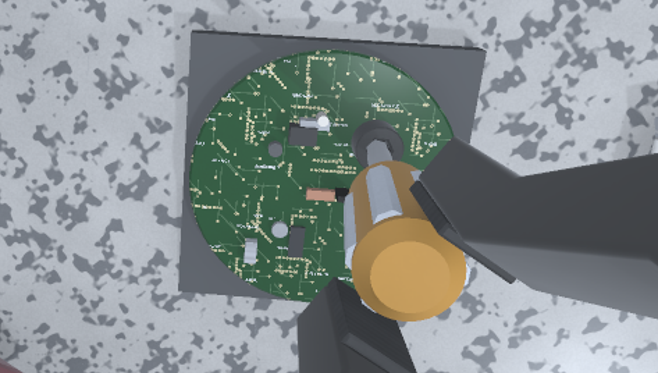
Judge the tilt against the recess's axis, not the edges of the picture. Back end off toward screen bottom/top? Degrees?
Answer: Toward screen top, 4°
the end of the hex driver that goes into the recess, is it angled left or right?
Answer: right
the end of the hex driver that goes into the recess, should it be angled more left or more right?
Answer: left
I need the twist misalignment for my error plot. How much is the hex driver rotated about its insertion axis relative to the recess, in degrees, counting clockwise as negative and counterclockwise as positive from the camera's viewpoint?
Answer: -10°
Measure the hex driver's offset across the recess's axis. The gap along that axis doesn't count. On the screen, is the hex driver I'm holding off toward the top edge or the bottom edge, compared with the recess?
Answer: top
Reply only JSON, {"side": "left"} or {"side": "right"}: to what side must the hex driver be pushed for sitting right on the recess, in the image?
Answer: {"side": "right"}
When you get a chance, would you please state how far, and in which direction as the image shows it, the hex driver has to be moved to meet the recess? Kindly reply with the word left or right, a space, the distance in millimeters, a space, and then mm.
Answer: right 1.3 mm
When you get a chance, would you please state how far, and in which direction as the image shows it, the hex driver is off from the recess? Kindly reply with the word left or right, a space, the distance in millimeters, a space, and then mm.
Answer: left 1.3 mm
